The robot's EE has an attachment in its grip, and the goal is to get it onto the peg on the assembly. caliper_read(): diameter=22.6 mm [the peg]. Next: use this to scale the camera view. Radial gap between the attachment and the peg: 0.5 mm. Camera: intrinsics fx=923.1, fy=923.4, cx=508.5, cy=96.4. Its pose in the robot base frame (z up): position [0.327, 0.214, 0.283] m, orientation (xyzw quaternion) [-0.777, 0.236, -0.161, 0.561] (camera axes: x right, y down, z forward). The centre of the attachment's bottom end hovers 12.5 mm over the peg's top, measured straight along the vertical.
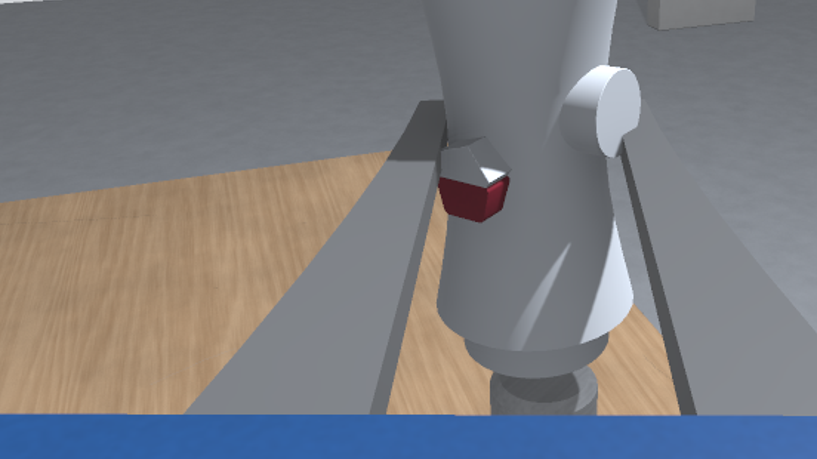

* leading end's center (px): (536, 335)
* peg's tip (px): (543, 374)
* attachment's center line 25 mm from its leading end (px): (530, 222)
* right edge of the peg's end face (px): (588, 374)
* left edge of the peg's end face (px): (499, 374)
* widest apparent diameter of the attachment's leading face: 144 px
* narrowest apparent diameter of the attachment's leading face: 81 px
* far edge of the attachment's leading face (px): (536, 298)
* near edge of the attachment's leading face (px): (536, 379)
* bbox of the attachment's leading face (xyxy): [464, 298, 608, 379]
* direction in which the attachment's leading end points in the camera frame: [0.05, 0.95, 0.31]
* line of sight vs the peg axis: 55°
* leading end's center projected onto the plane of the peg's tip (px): (536, 388)
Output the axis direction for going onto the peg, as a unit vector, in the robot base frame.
[0.00, 0.00, -1.00]
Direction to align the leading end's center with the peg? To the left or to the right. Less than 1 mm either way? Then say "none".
right
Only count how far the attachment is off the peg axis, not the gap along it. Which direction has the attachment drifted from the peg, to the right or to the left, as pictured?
It has drifted to the left.
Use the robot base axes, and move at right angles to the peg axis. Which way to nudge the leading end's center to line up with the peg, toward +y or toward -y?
+y
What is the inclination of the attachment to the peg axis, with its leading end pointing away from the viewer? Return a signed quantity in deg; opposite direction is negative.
0
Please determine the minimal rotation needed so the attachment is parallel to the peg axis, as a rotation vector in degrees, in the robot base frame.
[2, 2, 0]
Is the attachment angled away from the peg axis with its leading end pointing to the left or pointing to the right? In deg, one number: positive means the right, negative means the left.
+2
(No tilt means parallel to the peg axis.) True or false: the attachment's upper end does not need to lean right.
false
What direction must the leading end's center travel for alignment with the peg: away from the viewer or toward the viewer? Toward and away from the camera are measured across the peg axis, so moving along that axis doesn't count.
away
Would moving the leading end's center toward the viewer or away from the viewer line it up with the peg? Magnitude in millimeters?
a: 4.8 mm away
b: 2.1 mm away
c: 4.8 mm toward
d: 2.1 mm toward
a
